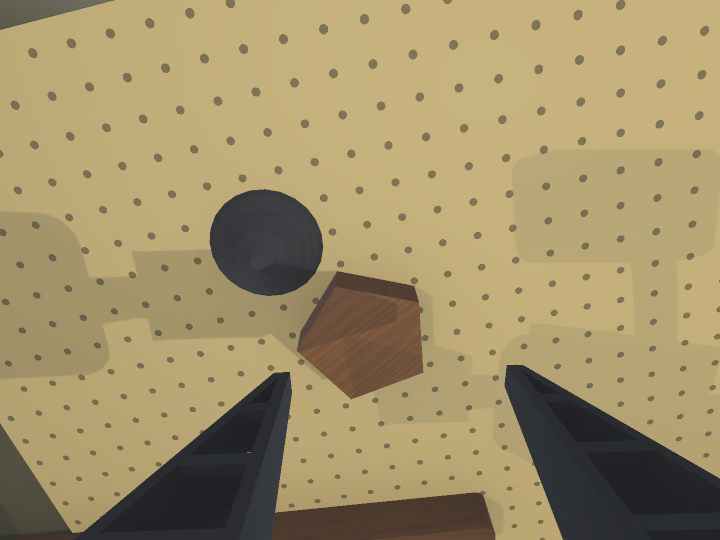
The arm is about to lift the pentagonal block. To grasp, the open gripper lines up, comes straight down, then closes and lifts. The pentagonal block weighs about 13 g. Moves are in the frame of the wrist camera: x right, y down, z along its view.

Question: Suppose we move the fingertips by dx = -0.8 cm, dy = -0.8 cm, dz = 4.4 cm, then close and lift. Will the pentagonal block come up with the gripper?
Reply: Yes.

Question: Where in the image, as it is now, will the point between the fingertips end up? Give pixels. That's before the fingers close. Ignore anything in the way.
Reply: (368, 330)

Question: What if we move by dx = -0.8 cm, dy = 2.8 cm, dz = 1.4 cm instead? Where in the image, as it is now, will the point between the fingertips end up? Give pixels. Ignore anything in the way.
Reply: (368, 458)

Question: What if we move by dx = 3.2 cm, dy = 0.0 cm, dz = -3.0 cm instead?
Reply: (557, 411)

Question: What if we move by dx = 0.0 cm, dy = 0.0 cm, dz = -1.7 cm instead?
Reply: (403, 394)

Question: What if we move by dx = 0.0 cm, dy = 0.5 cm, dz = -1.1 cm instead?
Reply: (401, 409)
